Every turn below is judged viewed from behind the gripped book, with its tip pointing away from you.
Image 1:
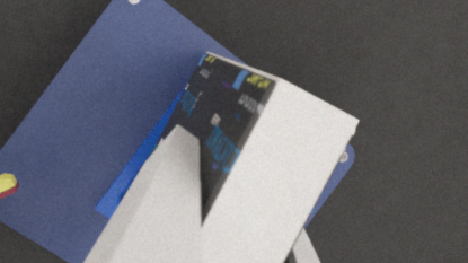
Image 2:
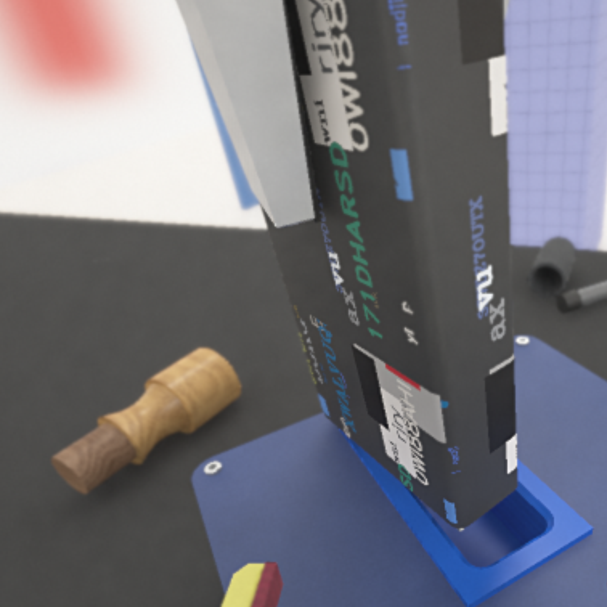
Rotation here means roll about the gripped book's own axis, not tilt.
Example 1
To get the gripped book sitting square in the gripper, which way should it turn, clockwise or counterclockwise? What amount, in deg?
10.2° clockwise
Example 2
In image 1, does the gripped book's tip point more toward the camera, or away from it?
Away
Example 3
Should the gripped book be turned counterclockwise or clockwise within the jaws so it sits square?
Clockwise
